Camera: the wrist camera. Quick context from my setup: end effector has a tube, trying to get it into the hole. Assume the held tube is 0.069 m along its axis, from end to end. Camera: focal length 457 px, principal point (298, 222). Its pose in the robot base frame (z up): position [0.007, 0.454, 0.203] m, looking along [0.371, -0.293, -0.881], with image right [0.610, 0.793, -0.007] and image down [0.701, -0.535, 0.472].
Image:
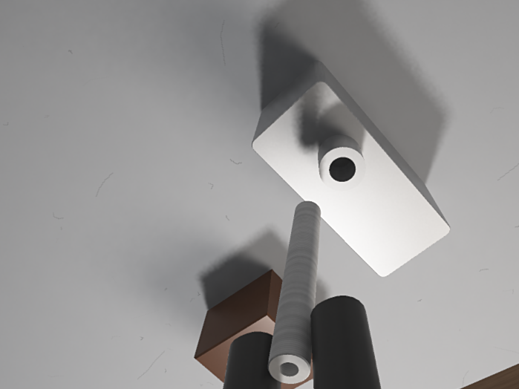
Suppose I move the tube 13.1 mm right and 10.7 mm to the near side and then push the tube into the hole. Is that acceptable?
No. Tilt the tube's tail end 4° right, pivoting on its tip. Then make that move, and guide it straight in.

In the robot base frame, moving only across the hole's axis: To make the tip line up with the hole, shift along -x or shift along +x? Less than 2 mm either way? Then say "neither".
-x

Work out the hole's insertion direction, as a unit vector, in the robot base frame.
[0.00, 0.00, -1.00]

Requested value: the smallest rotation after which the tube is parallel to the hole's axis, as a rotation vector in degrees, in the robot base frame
[-4, 2, 0]

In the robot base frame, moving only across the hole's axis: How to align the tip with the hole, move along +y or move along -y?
+y

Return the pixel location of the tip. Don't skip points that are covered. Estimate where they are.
(307, 212)

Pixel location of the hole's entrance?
(342, 169)

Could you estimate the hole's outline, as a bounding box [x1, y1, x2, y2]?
[329, 157, 355, 181]

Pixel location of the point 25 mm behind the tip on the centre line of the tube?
(303, 252)

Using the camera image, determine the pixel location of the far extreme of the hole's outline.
(343, 181)

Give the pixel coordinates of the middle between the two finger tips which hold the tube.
(295, 331)

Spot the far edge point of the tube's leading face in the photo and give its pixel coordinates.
(309, 223)

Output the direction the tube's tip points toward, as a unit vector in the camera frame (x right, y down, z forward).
[0.07, -0.49, 0.87]

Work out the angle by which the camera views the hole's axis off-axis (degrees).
22

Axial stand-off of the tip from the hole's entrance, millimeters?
8.1 mm

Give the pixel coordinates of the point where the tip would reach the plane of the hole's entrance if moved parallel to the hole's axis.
(307, 202)

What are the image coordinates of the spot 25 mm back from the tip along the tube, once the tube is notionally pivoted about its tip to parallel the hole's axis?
(308, 251)
